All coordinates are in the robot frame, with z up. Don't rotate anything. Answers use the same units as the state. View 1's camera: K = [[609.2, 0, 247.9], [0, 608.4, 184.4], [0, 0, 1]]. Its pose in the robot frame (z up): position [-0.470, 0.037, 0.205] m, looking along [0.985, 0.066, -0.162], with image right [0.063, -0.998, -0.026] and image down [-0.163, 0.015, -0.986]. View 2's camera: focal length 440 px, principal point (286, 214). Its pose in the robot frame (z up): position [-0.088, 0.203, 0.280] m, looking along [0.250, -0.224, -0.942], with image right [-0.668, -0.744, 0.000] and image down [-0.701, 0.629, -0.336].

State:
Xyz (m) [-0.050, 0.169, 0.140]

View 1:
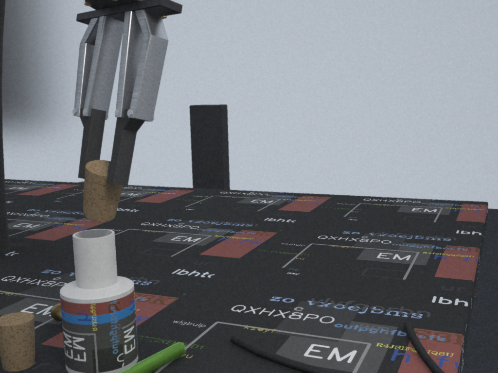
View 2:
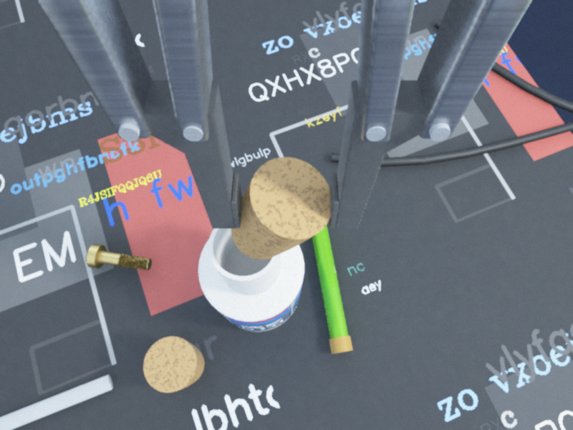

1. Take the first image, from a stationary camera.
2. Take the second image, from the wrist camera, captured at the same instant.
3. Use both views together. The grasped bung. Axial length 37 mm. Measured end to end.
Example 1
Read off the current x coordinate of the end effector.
-0.050 m
